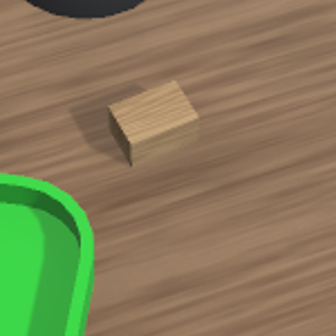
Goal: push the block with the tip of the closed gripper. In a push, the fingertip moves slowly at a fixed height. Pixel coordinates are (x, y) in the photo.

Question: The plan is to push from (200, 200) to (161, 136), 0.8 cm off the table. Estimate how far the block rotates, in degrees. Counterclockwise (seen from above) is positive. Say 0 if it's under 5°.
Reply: 0
